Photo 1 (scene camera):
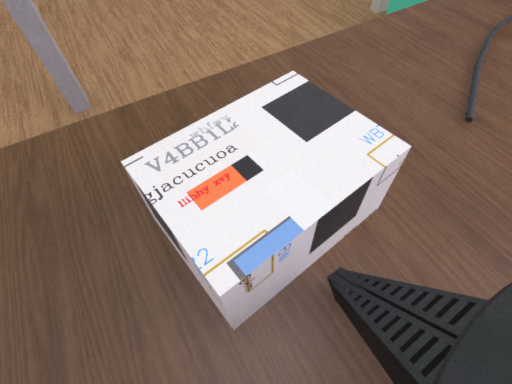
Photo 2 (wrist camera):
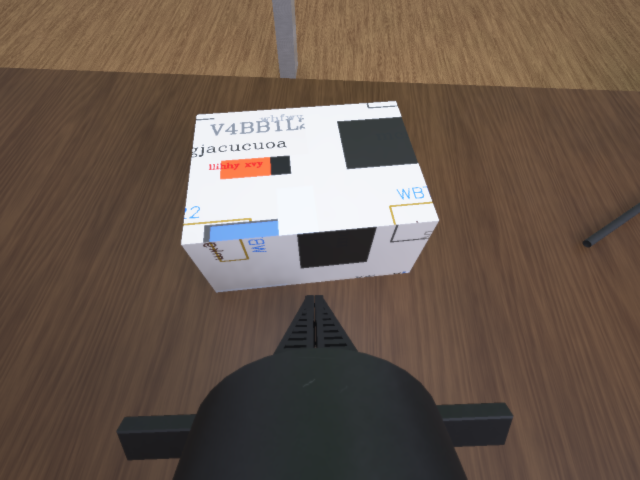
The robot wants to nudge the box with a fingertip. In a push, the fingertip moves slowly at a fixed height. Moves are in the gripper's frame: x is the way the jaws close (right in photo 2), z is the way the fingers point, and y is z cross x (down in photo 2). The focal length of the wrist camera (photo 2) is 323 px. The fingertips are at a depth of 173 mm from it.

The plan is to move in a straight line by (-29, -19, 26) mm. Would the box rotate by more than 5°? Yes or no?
Yes

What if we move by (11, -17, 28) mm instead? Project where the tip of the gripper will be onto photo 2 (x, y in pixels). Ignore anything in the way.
(331, 256)

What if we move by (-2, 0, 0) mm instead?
(310, 308)
